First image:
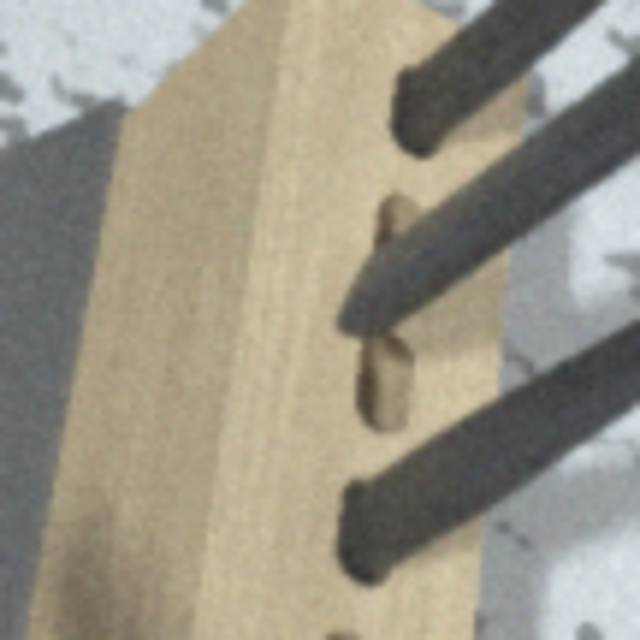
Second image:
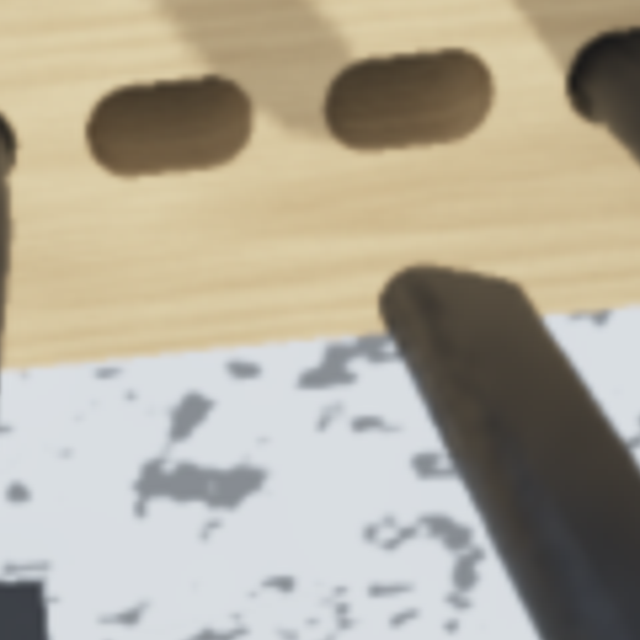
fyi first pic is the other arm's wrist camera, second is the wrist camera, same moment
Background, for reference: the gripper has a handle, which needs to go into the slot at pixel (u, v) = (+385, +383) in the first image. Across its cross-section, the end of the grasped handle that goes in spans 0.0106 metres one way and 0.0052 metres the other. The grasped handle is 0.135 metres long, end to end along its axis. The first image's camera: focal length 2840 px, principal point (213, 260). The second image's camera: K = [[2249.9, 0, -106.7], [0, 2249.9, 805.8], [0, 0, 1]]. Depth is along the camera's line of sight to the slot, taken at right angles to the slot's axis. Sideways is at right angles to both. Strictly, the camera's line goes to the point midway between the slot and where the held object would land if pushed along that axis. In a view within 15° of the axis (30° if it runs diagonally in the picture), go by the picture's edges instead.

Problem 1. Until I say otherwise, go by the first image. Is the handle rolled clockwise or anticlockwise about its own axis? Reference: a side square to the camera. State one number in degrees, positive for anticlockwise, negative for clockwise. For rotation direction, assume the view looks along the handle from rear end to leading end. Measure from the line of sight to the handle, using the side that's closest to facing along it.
23
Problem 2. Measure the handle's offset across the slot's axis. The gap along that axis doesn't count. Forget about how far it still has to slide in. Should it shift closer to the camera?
No
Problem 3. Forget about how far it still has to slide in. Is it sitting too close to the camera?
Yes
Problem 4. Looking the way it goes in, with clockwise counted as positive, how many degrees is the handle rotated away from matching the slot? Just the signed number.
+15
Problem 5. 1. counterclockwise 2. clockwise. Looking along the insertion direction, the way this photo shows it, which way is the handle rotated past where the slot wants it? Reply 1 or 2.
2
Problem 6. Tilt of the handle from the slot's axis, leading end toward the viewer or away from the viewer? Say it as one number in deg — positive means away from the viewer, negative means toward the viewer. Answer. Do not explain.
0
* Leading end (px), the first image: (353, 312)
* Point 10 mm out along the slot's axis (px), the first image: (437, 346)
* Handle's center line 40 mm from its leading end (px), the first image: (592, 138)
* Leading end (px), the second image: (442, 288)
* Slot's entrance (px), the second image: (408, 100)
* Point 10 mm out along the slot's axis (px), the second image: (434, 139)
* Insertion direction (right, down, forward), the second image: [0.02, -0.53, 0.85]
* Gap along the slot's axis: 10.7 mm
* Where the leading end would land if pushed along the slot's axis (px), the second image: (416, 240)
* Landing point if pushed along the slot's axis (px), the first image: (298, 352)
